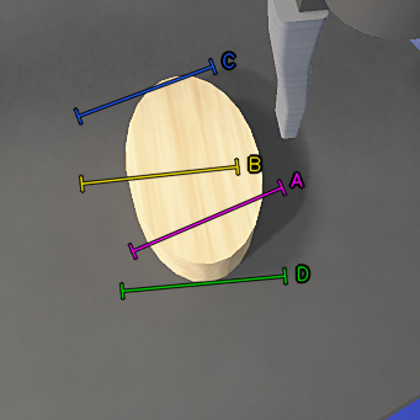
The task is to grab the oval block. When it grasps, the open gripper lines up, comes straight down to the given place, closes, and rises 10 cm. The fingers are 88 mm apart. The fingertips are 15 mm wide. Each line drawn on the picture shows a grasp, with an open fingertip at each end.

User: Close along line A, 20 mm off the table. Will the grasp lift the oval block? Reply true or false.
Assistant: true
